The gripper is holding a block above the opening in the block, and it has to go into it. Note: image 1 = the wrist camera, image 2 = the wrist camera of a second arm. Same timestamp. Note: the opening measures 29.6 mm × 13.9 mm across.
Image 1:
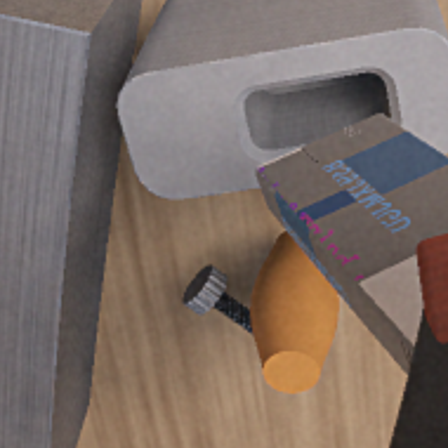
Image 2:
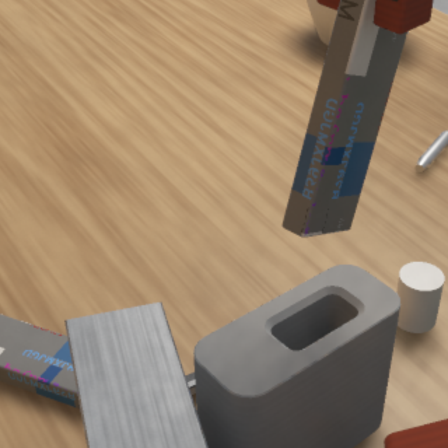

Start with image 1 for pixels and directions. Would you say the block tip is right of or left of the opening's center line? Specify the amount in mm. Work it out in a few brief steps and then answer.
Tip at (326,161), opening at (317,116)
Gap along the axis ≈ 30.5 mm
Pushed straight in, it lands at (326,90)
Its miss has a component of 9.1 px right
Scale that way ≈ 4.94 px/mm
Offset = 9.1 / 4.94 = 1.8 mm
Answer: right, 1.8 mm
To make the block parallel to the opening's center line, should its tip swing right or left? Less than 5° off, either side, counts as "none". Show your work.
Tip at (326,161)
30 mm back along its center line: (395,223)
If it were straight, that would be at (325,257)
The difference has a component of 69.0 px right
At about 6.9 px/mm, that's 69.0 / 6.9 = 10.0 mm
Its tail end leans asin(10.0 / 30) = 19° that way, so its tip points left
Answer: right
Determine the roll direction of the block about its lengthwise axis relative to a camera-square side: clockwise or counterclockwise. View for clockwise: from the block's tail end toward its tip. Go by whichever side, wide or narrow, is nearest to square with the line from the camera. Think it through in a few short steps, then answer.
Across its tip, its midline runs from (263,189) to (387,134)
Square to the camera, that would run from (280,212) to (372,110)
So it's rolled about 27° clockwise
Answer: clockwise
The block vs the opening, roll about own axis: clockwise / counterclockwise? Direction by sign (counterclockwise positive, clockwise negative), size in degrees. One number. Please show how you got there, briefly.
Across its tip, its midline runs from (263,189) to (387,134)
Matched to the opening, that would run from (261,182) to (389,141)
So it's rolled about 6° counterclockwise
Answer: 6
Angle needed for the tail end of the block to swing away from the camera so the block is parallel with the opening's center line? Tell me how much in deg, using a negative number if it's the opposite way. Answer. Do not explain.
10
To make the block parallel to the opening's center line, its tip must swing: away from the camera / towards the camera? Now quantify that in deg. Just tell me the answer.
towards, 10°
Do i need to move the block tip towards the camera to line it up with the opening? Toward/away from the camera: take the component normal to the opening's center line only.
no
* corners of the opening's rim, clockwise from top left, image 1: (239,97), (383,73), (394,134), (253,157)
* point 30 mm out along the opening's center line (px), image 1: (315,188)
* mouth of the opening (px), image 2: (315,316)
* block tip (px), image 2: (316,228)
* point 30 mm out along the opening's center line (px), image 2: (321,242)
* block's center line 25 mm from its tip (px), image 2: (338,149)
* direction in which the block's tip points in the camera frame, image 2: [-0.25, 0.91, 0.33]
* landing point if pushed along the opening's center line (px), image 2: (311,304)
